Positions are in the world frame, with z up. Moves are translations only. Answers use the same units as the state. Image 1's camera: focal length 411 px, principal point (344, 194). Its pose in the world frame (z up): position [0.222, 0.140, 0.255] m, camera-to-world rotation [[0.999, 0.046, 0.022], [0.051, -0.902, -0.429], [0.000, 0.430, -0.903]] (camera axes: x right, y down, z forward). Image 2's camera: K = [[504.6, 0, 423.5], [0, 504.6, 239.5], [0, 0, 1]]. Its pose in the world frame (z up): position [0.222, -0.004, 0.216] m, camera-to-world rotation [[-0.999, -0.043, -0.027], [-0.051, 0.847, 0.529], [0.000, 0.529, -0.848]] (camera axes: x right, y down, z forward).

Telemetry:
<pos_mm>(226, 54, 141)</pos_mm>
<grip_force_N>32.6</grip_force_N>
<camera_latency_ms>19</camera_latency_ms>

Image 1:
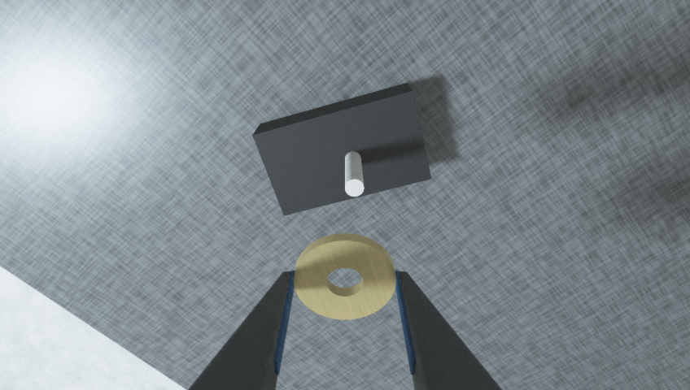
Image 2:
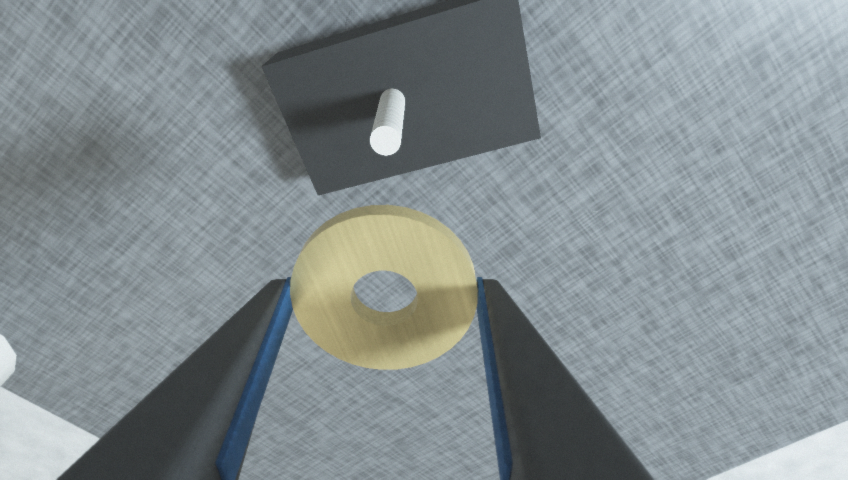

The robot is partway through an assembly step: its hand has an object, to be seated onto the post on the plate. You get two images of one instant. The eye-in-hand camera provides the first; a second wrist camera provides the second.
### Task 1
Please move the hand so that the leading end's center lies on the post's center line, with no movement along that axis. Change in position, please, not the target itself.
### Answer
(5, -1, 0)
